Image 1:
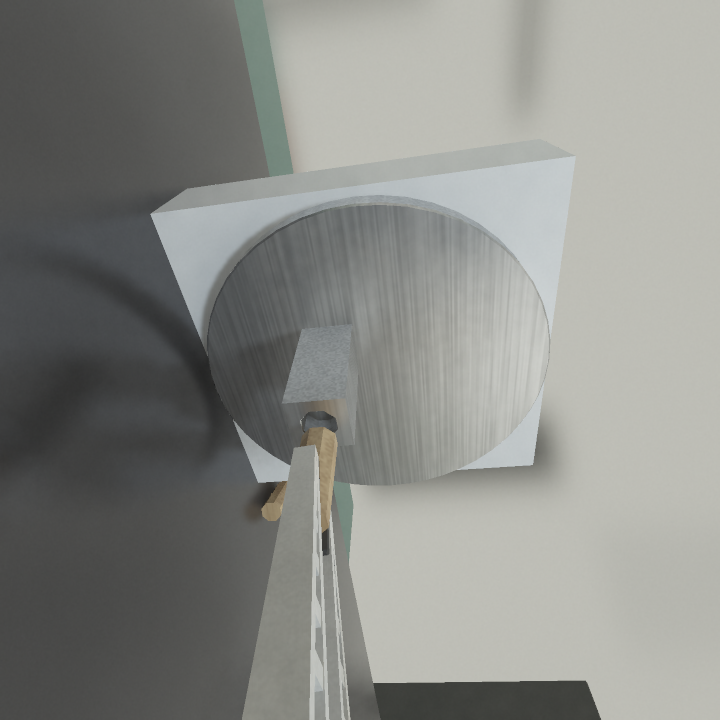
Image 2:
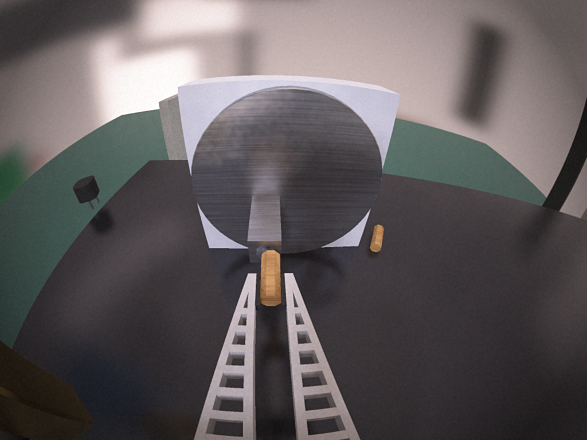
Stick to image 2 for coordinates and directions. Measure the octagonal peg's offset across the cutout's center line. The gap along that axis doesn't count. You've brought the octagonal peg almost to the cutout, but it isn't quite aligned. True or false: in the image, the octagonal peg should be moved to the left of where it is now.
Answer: True
